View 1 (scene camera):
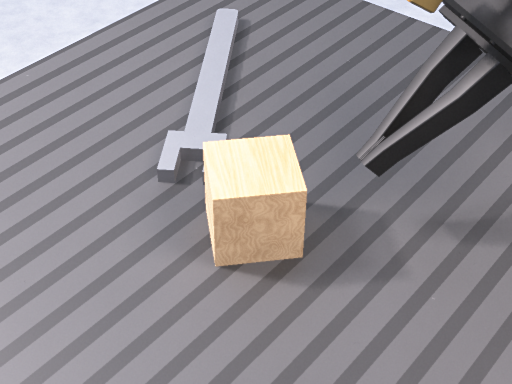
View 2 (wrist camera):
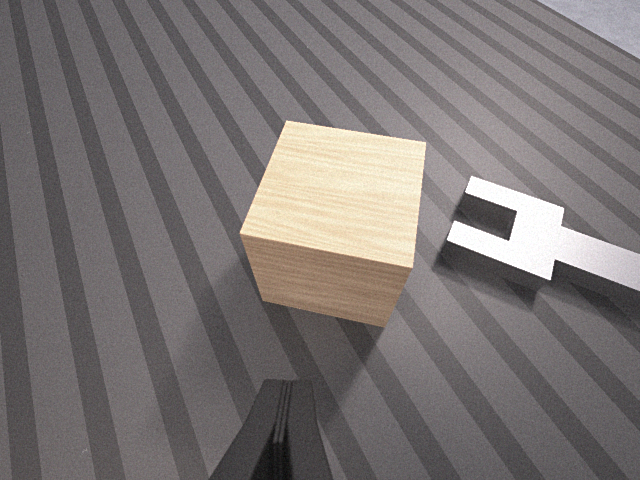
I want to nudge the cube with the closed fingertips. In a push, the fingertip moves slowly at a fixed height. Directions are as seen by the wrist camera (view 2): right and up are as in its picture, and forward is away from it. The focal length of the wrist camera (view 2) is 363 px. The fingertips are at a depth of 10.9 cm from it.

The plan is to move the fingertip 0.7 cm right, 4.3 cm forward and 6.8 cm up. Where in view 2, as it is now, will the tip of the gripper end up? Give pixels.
(314, 196)

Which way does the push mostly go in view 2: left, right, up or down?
up

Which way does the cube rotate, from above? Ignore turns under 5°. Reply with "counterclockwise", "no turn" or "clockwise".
clockwise
